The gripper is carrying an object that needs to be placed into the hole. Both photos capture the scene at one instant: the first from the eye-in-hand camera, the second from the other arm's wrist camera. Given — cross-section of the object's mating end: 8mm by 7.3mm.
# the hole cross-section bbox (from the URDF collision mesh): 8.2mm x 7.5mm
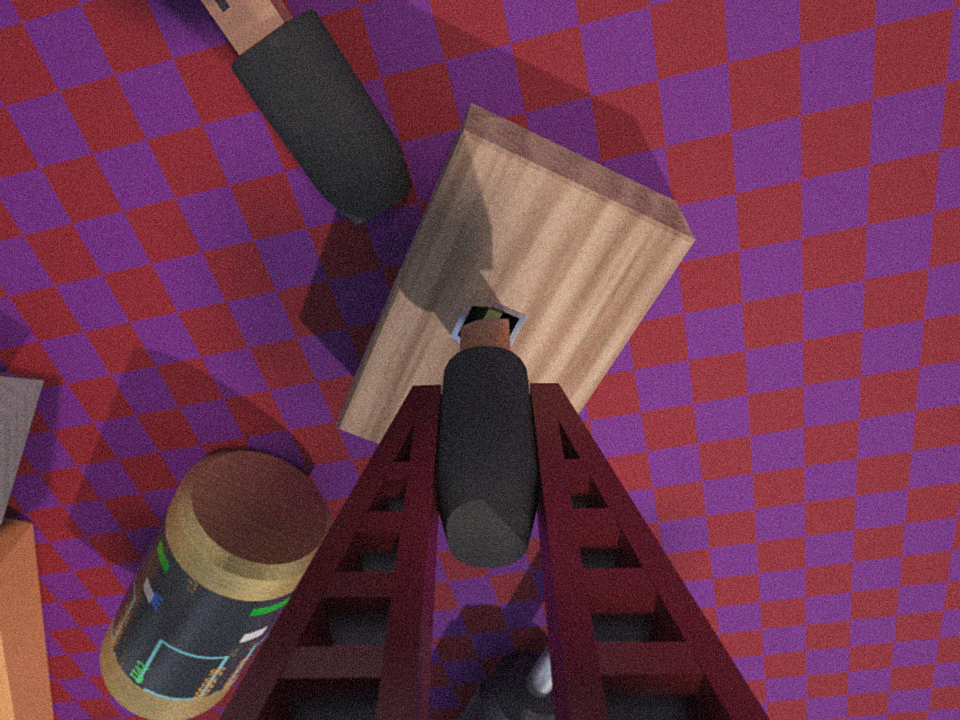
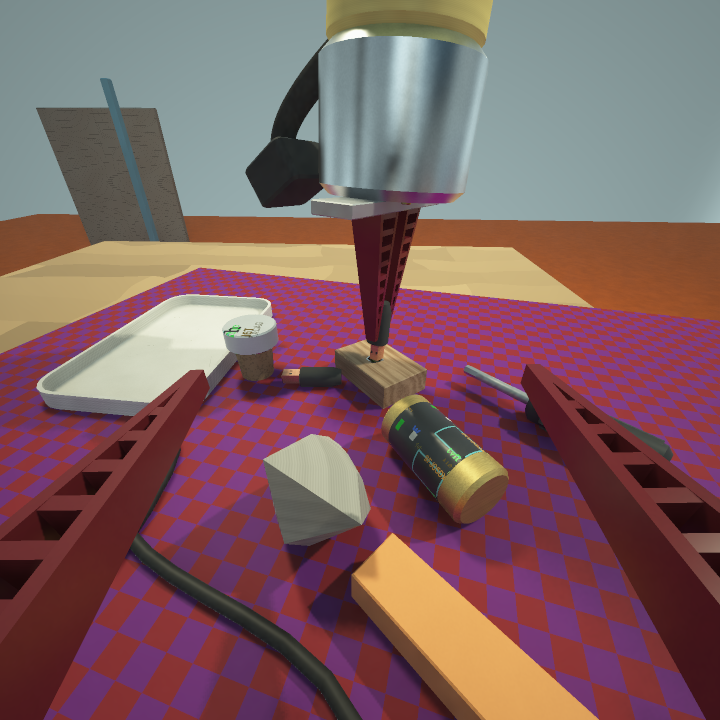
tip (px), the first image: x=484, y=340
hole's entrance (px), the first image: x=486, y=329
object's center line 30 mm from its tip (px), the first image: x=487, y=473
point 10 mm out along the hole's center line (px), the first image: x=483, y=364
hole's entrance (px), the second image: x=374, y=358
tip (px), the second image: x=375, y=357
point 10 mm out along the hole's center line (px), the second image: x=374, y=346
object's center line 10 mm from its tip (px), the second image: x=376, y=344
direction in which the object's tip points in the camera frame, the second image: [-0.06, 0.87, 0.50]
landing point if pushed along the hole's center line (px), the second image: x=375, y=359
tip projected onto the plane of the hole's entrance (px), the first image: x=485, y=336
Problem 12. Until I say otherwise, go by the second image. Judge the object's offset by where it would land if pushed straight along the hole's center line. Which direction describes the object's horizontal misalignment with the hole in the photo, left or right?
Right
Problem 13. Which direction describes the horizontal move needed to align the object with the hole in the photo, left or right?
Left
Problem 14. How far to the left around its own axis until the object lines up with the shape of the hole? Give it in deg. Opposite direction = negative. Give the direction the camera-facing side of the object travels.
25
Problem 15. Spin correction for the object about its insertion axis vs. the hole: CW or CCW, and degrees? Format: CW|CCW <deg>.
CW 25
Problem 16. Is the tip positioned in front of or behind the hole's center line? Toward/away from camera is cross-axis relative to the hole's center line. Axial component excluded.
in front
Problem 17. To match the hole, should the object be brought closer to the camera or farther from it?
Farther
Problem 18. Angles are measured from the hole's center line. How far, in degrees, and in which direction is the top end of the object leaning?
3° to the right
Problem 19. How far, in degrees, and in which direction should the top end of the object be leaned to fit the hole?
3° to the left
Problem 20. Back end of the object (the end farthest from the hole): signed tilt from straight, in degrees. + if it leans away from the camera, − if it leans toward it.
2°
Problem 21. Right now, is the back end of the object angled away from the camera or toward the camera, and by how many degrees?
Away from the camera, 2 degrees
